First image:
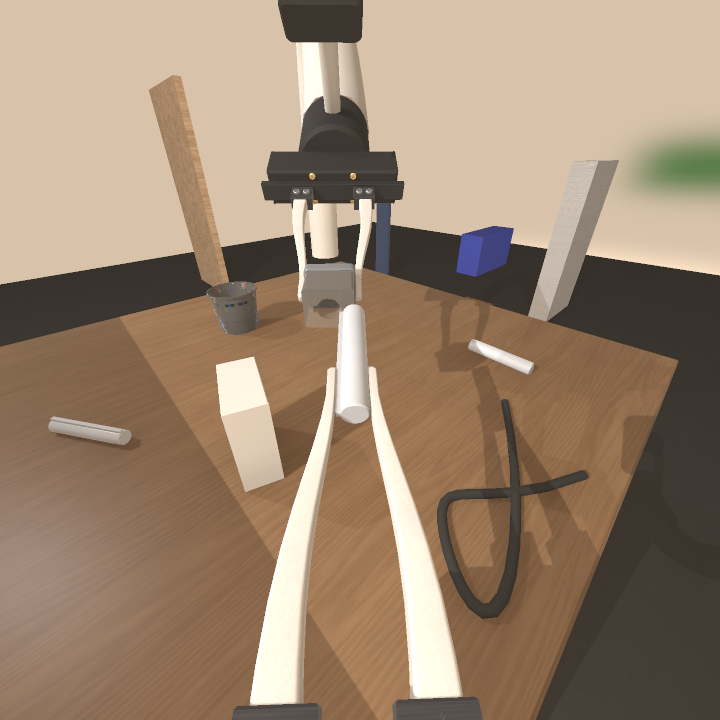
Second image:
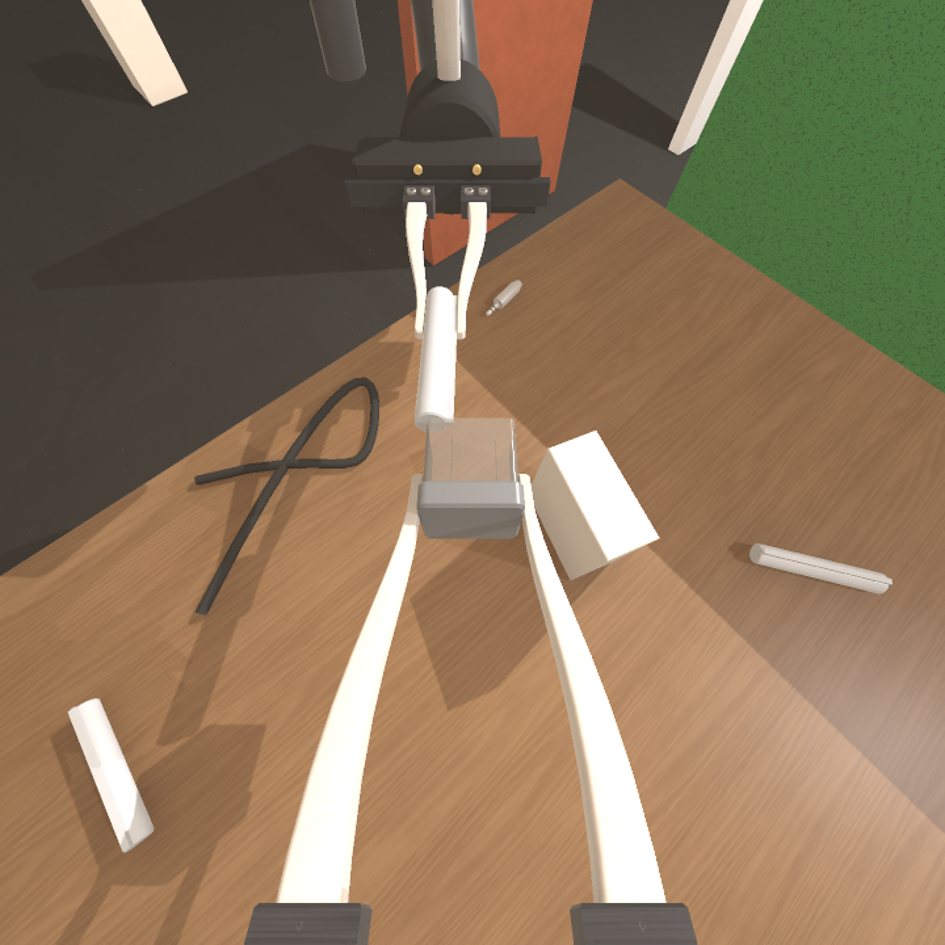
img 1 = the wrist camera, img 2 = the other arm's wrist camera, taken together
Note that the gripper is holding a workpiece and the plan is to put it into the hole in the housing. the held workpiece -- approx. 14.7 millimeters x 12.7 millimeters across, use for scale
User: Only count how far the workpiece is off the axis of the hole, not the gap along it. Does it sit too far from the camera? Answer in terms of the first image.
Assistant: No.

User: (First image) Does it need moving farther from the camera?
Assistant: Yes.

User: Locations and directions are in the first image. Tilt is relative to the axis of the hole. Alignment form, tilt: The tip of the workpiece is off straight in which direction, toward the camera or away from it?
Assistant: The tip is off straight by 2° toward the camera.

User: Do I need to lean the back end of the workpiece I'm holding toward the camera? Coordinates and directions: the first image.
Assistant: Yes.

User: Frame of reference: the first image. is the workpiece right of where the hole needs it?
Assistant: yes

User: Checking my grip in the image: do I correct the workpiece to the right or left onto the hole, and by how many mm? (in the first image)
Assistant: Left, 15 mm
